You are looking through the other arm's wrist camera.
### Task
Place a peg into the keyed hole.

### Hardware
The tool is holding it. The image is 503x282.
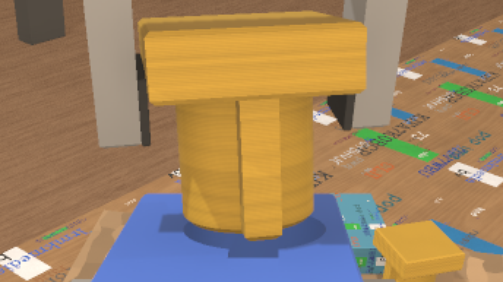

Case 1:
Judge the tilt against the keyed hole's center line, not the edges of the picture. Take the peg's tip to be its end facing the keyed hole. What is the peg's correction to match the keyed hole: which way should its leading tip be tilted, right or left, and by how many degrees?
Left, 2 degrees
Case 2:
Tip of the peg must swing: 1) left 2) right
1
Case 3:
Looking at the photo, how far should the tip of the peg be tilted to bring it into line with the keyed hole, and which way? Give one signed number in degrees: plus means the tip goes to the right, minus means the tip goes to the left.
-2°
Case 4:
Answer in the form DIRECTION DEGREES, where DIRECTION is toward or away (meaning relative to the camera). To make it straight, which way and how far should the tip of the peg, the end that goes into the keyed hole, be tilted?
toward 2
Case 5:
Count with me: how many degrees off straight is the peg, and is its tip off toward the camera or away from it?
2 degrees, away from the camera.
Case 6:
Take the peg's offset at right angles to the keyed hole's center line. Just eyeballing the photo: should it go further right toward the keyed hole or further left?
It should go further right.
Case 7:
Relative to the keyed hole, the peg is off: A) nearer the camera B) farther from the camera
B
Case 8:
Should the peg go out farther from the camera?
No
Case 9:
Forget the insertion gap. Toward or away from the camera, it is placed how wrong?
Too far away from the camera
